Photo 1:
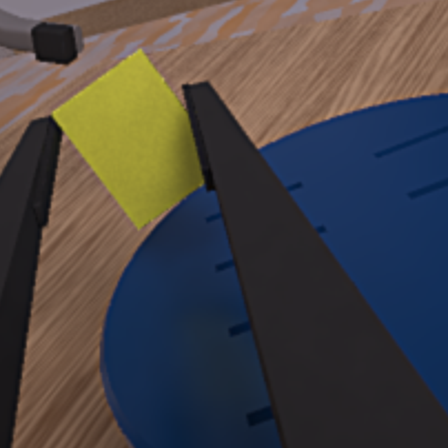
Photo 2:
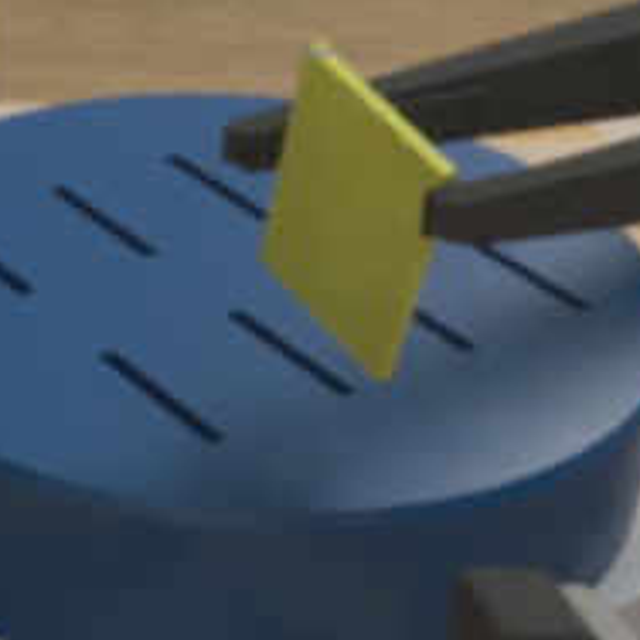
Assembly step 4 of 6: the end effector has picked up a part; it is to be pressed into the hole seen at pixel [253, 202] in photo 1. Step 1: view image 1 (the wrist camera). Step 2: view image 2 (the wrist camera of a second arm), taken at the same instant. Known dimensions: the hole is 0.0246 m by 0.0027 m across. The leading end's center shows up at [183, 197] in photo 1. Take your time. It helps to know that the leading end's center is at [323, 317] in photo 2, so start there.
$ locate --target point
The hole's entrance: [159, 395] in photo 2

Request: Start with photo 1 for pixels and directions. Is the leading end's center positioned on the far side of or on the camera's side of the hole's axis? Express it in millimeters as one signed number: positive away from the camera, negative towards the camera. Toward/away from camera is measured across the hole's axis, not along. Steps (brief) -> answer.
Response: Photo 1: leading end at [183, 197], hole at [253, 202]
Photo 2: leading end at [323, 317], hole at [159, 395]
Let g be the gap along the axis, d the offset away from photo 1's camera, and s the offset to the right in photo 1
s ≈ -14.5 mm
In photo 1 it looks 6.4 mm out along the axis: 0.88 g + 0.47 d + 0.02 s = 6.4
In photo 2 it looks 10.8 mm out along the axis: 0.85 g - 0.36 d + 0.39 s = 10.8
Solving: g = 14.2 mm, d = -12.3 mm
Answer: -12.3

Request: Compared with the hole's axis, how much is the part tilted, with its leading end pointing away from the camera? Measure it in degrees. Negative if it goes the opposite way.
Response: -8

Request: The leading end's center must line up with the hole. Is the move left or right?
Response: Right
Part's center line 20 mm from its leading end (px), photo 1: [128, 125]
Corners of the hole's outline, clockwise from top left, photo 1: [205, 217], [300, 181], [303, 186], [206, 223]
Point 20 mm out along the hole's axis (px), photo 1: [224, 129]
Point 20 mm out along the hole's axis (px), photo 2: [171, 255]
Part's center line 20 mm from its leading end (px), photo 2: [357, 191]
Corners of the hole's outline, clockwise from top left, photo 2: [96, 355], [113, 350], [226, 438], [209, 444]
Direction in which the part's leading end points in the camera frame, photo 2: [-0.04, 0.56, 0.83]
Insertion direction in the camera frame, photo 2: [-0.01, 0.76, 0.65]
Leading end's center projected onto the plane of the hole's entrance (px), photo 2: [309, 416]
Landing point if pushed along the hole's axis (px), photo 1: [206, 251]
